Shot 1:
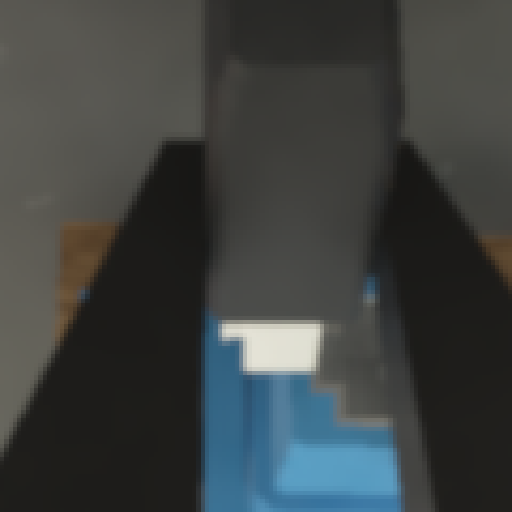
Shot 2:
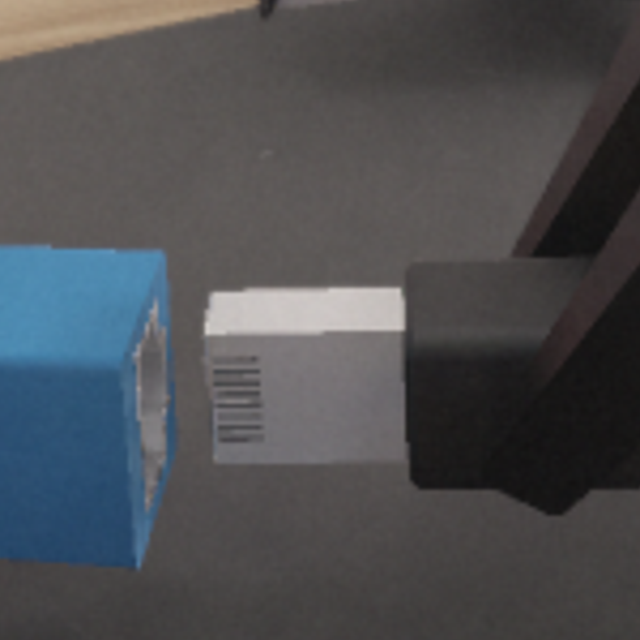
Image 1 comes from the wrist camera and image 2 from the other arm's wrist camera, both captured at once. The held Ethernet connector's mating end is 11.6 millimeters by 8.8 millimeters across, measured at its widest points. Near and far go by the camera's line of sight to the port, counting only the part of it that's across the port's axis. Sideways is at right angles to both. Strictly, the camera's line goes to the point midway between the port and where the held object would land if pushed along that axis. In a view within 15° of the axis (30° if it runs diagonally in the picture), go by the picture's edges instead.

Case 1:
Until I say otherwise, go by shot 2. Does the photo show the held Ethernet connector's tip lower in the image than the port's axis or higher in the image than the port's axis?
Higher
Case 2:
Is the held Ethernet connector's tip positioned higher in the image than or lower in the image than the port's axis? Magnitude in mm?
Higher, 2.5 mm
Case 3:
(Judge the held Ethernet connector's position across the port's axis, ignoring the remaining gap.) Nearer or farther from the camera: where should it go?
nearer
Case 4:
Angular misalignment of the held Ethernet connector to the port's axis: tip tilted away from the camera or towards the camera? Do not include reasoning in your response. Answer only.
Towards
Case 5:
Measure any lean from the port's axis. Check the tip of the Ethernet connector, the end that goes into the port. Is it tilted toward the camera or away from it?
Toward the camera
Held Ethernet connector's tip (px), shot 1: (278, 314)
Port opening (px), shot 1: (376, 360)
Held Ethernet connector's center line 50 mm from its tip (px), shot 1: (302, 52)
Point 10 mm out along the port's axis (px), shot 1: (396, 321)
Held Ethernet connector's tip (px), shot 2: (211, 377)
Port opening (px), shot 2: (151, 407)
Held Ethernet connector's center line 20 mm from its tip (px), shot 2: (474, 373)
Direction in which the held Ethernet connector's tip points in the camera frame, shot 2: [-0.98, 0.03, 0.21]
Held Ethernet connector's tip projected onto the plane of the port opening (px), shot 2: (177, 376)
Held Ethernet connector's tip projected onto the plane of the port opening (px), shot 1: (274, 325)
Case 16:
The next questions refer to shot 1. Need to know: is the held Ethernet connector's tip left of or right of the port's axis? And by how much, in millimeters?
Left, 10.6 mm
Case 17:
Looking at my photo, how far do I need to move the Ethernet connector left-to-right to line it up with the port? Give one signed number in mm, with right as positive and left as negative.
+10.6 mm
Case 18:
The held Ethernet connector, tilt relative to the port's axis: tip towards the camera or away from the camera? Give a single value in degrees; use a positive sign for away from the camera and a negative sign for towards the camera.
3.2
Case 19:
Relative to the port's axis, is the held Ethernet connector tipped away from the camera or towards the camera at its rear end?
Towards
